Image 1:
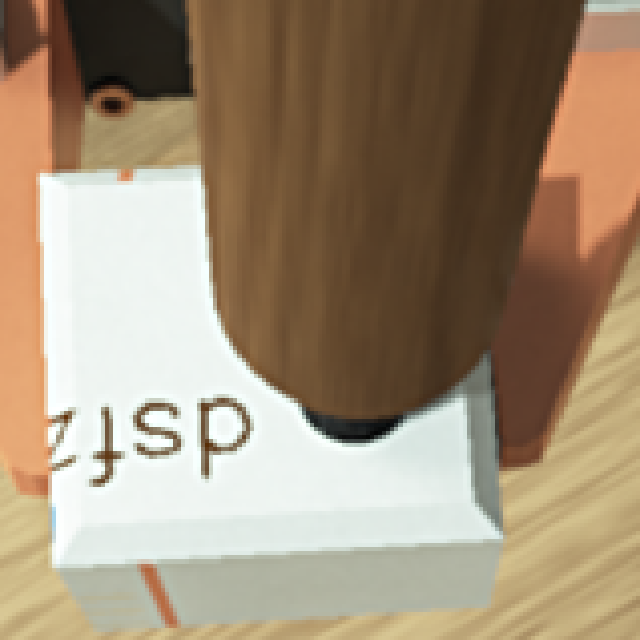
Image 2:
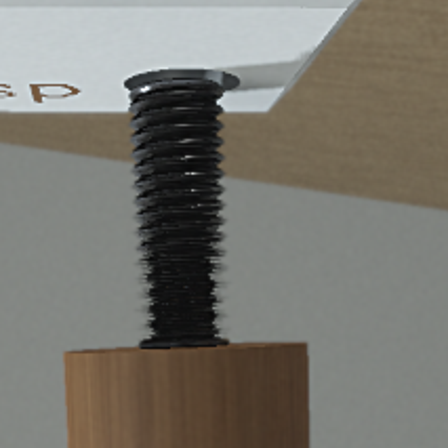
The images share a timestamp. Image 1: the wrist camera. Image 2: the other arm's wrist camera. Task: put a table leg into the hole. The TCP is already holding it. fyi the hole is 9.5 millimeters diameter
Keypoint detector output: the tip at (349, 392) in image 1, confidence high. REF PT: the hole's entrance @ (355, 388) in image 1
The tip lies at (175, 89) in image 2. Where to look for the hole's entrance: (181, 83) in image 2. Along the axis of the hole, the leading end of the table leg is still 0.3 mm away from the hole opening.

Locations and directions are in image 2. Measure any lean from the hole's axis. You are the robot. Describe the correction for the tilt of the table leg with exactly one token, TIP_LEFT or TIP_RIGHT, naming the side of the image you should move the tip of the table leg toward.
TIP_RIGHT
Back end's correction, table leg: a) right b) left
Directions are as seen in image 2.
b
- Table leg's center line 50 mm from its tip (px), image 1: (380, 42)
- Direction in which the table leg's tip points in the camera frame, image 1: [-0.08, 0.19, 0.98]
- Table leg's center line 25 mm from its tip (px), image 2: (185, 393)
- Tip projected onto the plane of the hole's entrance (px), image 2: (175, 85)
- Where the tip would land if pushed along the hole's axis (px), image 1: (349, 393)
